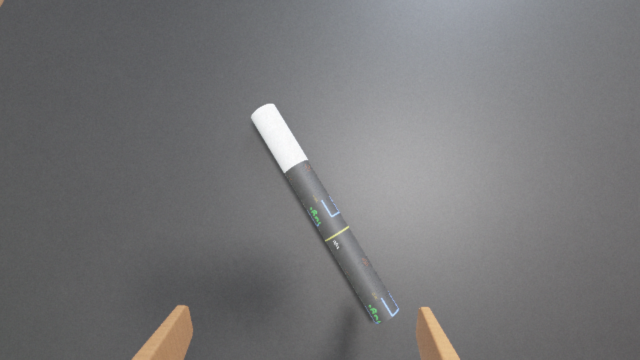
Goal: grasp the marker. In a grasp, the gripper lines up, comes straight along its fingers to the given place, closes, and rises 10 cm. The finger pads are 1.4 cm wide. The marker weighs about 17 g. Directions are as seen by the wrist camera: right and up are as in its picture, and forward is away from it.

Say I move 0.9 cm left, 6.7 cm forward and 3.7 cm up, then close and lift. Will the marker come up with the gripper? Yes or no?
No

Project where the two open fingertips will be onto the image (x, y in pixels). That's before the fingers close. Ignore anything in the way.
[219, 203] and [366, 202]

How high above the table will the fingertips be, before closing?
2.3 cm

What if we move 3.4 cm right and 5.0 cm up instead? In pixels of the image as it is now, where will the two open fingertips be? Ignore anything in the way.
[285, 179] and [514, 178]

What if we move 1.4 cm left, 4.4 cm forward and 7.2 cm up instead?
[194, 133] and [361, 132]
